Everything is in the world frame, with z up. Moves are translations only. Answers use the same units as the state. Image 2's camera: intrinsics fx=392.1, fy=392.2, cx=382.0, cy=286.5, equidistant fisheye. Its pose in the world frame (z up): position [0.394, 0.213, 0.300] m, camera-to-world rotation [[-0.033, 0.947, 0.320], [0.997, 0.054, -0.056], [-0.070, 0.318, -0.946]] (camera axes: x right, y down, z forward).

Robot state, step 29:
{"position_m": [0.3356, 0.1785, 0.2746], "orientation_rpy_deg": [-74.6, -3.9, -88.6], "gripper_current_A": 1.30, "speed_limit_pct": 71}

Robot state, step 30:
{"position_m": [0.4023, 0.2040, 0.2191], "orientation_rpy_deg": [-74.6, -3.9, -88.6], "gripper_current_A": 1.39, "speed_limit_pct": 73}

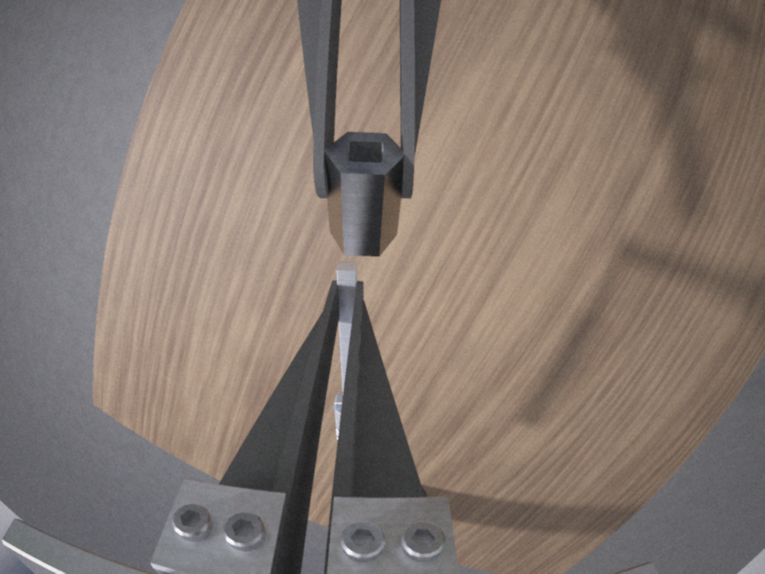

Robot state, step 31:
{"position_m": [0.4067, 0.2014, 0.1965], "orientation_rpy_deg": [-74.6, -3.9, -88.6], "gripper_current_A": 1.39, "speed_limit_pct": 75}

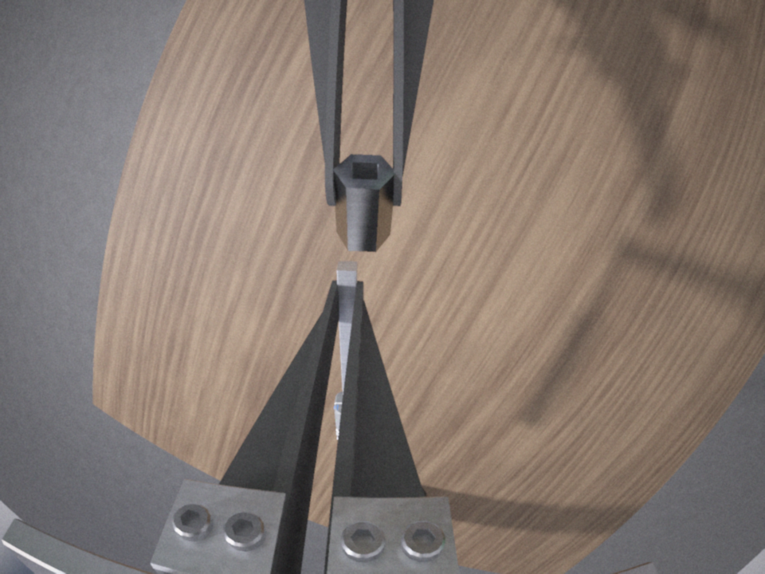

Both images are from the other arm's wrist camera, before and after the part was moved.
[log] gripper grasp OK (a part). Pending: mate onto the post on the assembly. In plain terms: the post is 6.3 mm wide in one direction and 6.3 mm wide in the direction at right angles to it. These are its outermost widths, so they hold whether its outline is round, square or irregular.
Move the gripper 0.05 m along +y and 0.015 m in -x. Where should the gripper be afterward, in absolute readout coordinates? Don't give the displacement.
[0.3917, 0.2514, 0.1965]

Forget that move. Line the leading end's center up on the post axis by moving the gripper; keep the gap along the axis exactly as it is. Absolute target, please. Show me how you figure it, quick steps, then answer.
Now at [0.4067, 0.2014, 0.1965]
Move by [-0.0015, -0.0059, -0.0055]
x: 0.4067 - 0.0015 = 0.4052
y: 0.2014 - 0.0059 = 0.1955
z: 0.1965 - 0.0055 = 0.1910
Answer: [0.4052, 0.1955, 0.1910]

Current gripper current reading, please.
1.39 A

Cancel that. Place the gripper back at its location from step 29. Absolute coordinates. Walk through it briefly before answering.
Now at [0.4067, 0.2014, 0.1965]
Move by [-0.0711, -0.0229, 0.0781]
x: 0.4067 - 0.0711 = 0.3356
y: 0.2014 - 0.0229 = 0.1785
z: 0.1965 + 0.0781 = 0.2746
Answer: [0.3356, 0.1785, 0.2746]
